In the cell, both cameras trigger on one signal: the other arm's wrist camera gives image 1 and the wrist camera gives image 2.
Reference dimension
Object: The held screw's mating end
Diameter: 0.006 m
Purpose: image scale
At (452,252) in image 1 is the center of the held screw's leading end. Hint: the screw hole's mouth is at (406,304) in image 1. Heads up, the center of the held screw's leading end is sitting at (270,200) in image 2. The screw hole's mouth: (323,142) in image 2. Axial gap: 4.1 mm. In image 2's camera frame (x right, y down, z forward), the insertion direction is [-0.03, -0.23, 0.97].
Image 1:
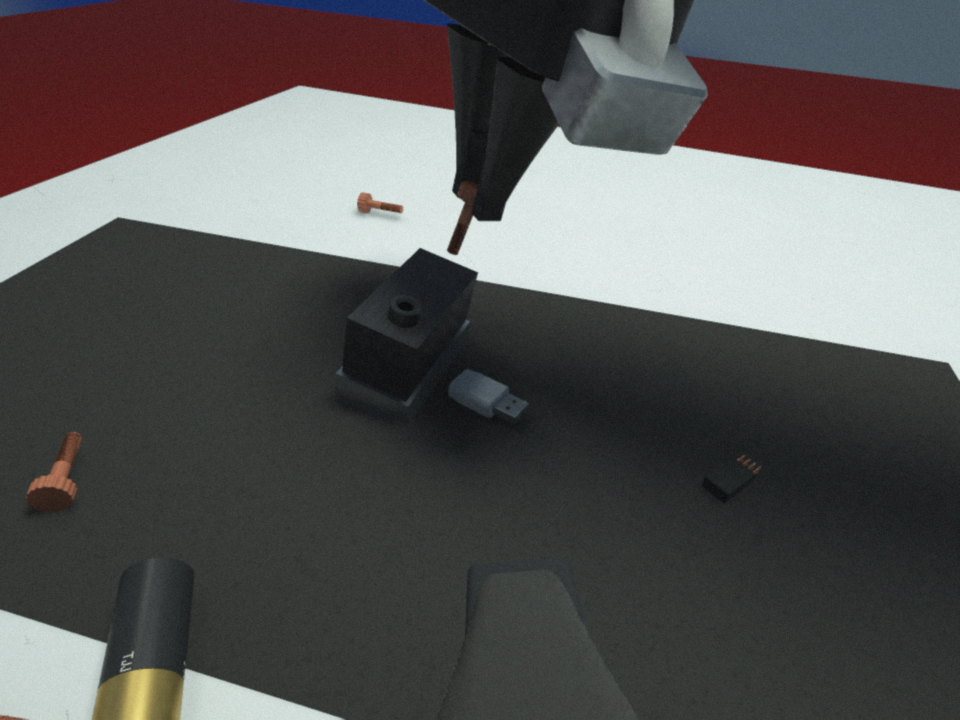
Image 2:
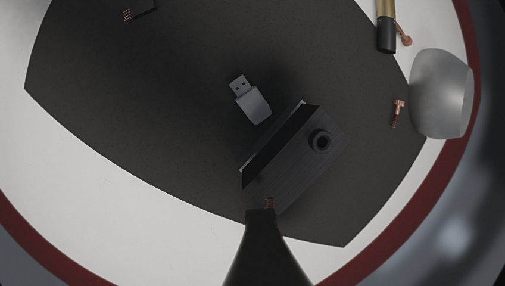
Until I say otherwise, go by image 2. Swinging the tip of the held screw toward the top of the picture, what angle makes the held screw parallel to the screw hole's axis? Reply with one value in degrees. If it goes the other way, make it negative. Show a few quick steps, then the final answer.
Tip at (270,200)
10 mm back along its center line: (269,212)
If it were straight, that would be at (273,210)
The difference has a component of 1.2 px toward the bottom of the picture
At about 1.51 px/mm, that's 1.2 / 1.51 = 0.8 mm
Its back end leans asin(0.8 / 10) = 5° that way, so its tip points toward the top of the picture
Answer: -5
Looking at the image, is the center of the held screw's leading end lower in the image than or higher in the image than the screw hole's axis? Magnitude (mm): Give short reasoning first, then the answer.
Tip at (270,200), screw hole at (323,142)
Gap along the axis ≈ 4.1 mm
Pushed straight in, it lands at (269,196)
Its miss has a component of 52.6 px toward the bottom of the picture
Scale that way ≈ 1.63 px/mm
Offset = 52.6 / 1.63 = 32.3 mm
Answer: lower, 32.3 mm
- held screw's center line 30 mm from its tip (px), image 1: (475,193)
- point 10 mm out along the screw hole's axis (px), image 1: (409,285)
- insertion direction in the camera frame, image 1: [-0.22, 0.72, 0.66]
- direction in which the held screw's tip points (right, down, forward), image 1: [-0.36, 0.77, 0.52]
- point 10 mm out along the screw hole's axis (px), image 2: (331,147)
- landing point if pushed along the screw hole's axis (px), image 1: (450,259)
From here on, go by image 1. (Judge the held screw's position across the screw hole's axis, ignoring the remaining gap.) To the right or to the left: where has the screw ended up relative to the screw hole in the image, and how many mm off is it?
To the right, 15.3 mm
